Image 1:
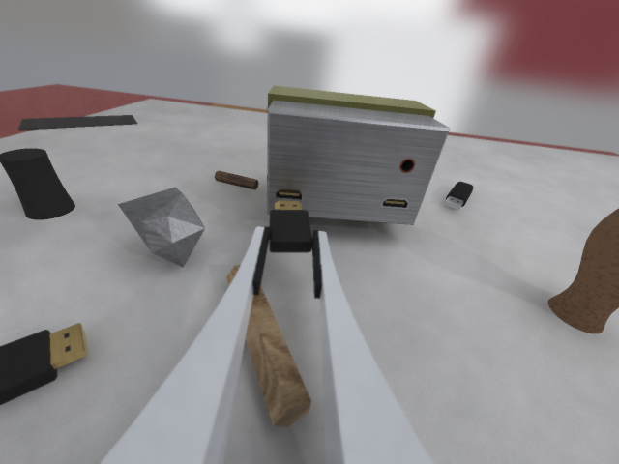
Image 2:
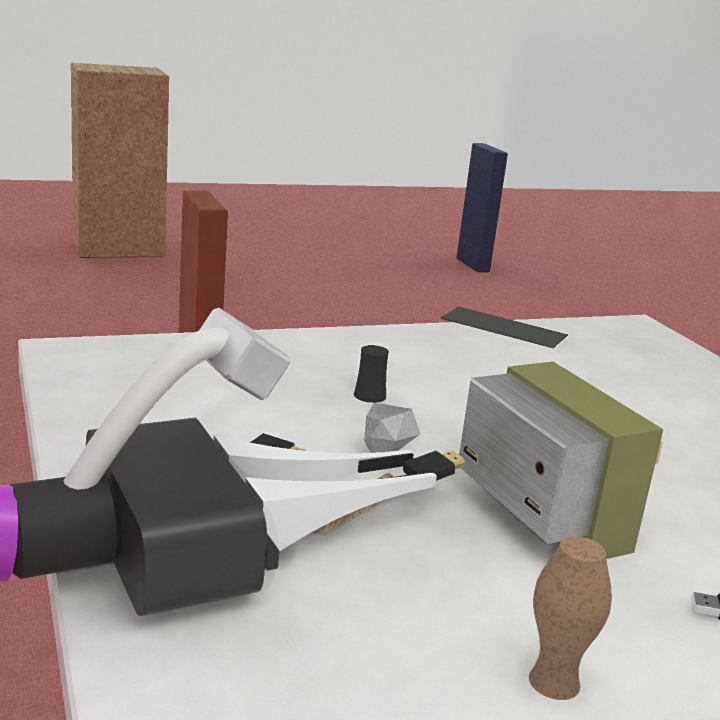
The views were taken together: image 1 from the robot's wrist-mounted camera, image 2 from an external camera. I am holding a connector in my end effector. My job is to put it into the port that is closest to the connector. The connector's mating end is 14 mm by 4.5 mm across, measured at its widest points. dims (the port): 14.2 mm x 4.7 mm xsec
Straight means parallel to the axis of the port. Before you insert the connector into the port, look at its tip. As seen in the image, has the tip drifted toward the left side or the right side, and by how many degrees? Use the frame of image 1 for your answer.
The left side, 6 degrees

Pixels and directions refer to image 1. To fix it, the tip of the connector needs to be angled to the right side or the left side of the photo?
It needs to be angled to the right side.

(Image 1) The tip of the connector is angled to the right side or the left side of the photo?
It is angled to the left side.

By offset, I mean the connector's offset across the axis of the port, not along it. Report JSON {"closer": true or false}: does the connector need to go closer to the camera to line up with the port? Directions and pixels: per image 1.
{"closer": true}

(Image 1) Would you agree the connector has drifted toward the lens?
No

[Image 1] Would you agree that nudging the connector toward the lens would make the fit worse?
No

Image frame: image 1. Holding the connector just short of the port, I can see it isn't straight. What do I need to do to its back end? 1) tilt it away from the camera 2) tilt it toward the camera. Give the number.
2

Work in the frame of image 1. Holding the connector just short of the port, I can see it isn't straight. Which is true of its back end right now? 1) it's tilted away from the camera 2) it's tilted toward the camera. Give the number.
1
